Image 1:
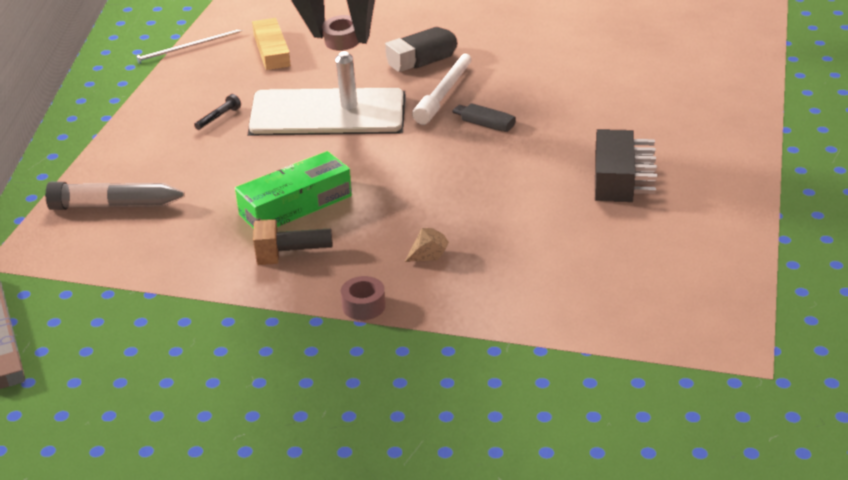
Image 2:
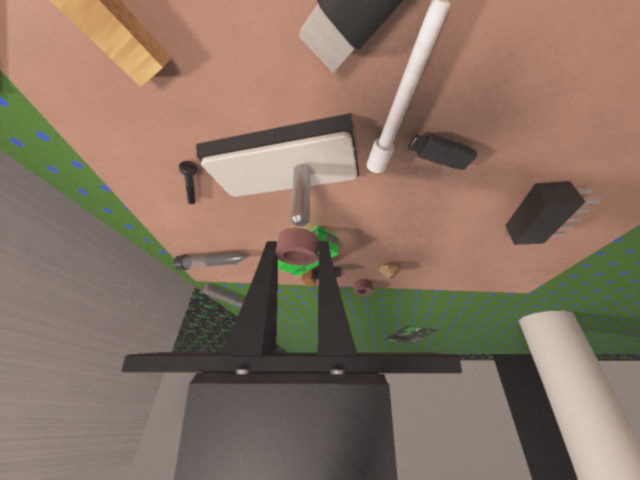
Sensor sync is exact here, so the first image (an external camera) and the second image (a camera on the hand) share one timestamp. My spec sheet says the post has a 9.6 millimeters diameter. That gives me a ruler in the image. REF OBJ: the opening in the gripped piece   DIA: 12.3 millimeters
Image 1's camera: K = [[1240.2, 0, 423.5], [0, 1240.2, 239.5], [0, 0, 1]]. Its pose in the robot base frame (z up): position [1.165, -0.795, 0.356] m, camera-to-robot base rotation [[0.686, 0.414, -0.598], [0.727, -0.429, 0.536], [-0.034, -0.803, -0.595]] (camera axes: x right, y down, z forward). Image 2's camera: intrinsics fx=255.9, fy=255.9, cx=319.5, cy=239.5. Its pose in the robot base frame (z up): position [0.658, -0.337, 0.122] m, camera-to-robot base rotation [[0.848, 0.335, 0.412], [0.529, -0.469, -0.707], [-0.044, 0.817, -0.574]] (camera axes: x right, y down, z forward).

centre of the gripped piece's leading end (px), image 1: [343, 41]
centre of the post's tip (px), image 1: [343, 55]
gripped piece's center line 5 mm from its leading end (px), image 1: [341, 32]
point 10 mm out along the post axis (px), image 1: [342, 40]
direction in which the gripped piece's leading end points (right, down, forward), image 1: [0.09, 0.75, 0.66]
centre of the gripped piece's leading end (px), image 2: [298, 238]
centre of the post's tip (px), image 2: [299, 224]
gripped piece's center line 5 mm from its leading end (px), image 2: [297, 247]
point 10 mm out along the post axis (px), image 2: [299, 242]
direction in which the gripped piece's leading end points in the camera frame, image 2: [0.08, -0.87, 0.49]
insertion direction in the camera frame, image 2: [0.00, -0.90, 0.43]
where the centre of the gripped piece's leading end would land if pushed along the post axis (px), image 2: [299, 222]
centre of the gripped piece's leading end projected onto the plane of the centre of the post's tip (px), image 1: [344, 53]
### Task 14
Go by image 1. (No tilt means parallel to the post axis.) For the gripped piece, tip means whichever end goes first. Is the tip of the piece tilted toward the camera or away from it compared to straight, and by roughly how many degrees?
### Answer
Toward the camera, 6°
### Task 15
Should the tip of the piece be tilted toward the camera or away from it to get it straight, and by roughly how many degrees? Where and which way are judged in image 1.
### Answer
Away from the camera, 6°
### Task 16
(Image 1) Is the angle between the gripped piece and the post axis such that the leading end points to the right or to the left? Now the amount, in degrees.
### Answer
2 deg right
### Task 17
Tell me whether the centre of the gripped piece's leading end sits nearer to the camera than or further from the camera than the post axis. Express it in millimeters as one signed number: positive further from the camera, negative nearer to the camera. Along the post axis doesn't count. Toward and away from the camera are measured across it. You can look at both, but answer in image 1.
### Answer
1.2
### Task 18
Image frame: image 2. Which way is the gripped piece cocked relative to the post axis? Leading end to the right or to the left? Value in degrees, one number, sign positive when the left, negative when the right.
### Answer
-5
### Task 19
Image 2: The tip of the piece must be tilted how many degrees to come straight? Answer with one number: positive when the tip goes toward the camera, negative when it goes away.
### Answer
+4°
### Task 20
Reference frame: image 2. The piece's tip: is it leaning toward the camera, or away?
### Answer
away
